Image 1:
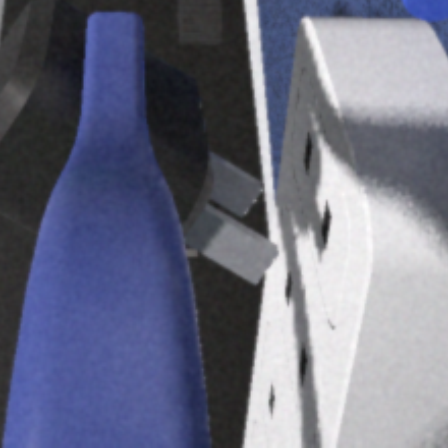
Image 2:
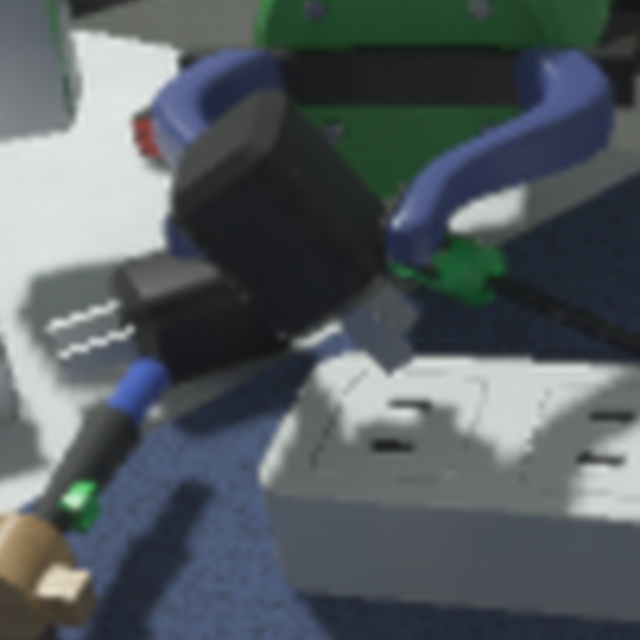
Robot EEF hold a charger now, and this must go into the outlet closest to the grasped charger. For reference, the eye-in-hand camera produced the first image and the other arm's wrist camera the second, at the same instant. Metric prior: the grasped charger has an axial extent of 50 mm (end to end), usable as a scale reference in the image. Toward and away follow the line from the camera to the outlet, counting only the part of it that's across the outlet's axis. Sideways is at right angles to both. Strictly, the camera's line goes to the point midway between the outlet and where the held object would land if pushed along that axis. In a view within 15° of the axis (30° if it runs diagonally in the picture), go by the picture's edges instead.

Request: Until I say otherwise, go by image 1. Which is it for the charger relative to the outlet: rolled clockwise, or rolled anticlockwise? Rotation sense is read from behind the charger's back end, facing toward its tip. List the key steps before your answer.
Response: Across its tip, its midline runs from x=249, y=246 to x=271, y=216
Matched to the outlet, that would run from x=249, y=242 to x=272, y=220
So it's rolled about 13° anticlockwise
=> Anticlockwise

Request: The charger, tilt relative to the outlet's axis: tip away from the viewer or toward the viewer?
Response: Away

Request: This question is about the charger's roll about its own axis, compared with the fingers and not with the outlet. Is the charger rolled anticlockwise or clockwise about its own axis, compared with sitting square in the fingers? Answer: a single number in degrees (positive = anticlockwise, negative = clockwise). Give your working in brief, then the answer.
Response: Across its tip, its midline runs from x=249, y=246 to x=271, y=216
Square in the fingers, that would run from x=248, y=241 to x=272, y=221
So it's rolled about 16° anticlockwise
=> +16

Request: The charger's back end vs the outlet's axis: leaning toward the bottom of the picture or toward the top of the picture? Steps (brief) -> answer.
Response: Tip at x=260, y=231
30 mm back along its center line: x=102, y=138
If it were straight, that would be at x=73, y=228
The difference has a component of 89.1 px toward the top of the picture
At about 7.48 px/mm, that's 89.1 / 7.48 = 11.9 mm
Its back end leans asin(11.9 / 30) = 23° that way, so its tip points toward the bottom of the picture
=> Up

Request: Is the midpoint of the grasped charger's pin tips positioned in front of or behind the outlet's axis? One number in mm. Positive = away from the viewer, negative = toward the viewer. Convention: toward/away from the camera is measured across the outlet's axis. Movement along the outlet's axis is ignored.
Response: -4.9
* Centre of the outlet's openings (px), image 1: x=316, y=187
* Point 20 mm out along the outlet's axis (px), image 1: x=199, y=185
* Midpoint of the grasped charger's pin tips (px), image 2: x=404, y=347
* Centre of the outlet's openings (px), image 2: x=401, y=424
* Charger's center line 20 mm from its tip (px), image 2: x=331, y=268
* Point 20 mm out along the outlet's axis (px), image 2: x=388, y=327
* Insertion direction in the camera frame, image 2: [0.08, 0.78, 0.63]
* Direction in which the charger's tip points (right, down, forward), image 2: [0.59, 0.62, 0.51]
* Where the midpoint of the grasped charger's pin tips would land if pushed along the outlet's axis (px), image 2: x=411, y=398
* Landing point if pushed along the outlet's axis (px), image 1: x=329, y=232

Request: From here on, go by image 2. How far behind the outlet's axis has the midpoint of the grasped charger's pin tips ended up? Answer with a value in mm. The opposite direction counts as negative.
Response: +7.6

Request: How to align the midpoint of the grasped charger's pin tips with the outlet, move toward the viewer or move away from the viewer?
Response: Toward
